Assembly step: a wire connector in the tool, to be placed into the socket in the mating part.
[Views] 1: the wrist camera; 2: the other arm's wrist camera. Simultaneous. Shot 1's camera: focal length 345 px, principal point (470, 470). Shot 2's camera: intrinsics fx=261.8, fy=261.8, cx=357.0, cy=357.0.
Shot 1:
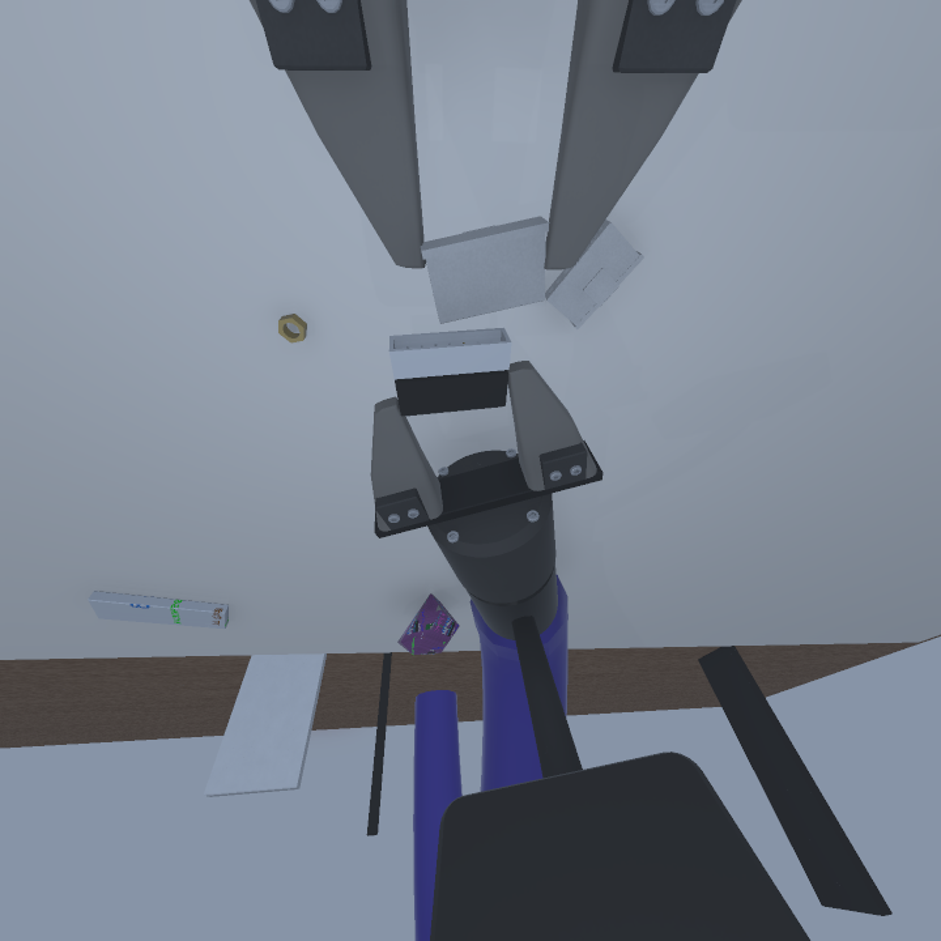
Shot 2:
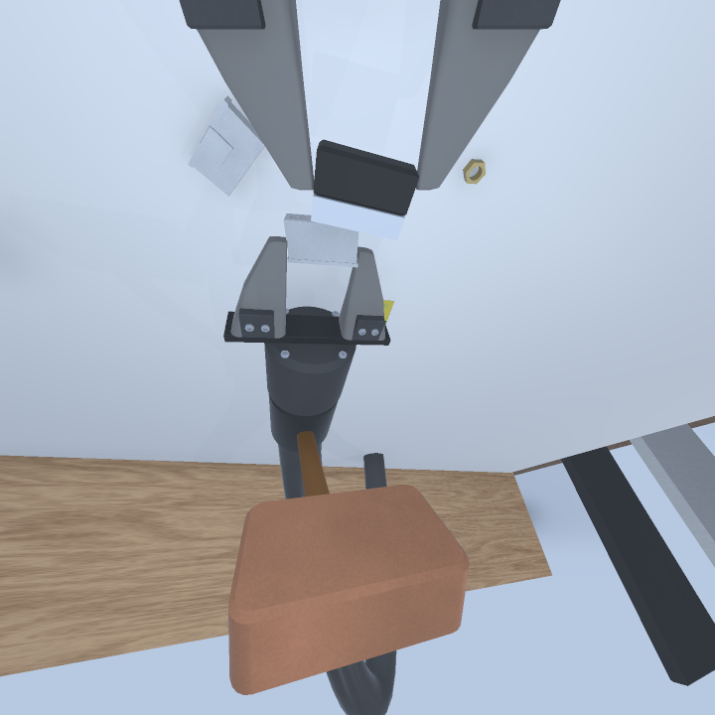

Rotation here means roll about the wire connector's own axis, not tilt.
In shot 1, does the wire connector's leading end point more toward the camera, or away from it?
Away
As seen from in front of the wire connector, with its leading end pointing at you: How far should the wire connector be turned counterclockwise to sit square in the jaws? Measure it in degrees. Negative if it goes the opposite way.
11
